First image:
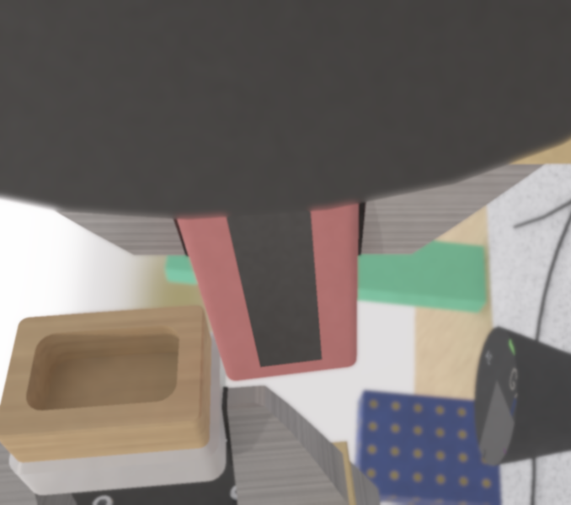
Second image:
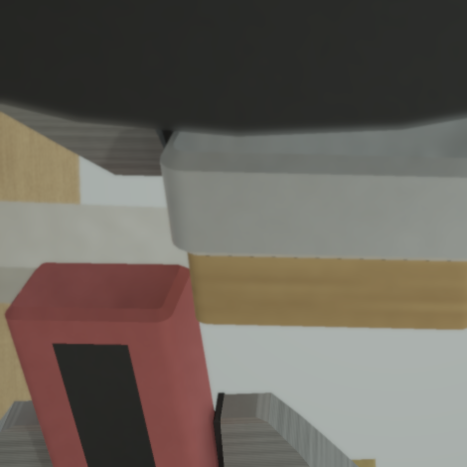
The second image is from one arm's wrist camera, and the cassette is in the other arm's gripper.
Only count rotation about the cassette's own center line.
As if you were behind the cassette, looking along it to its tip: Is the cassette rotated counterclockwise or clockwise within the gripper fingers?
Counterclockwise
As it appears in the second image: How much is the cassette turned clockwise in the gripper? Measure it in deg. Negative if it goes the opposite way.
6
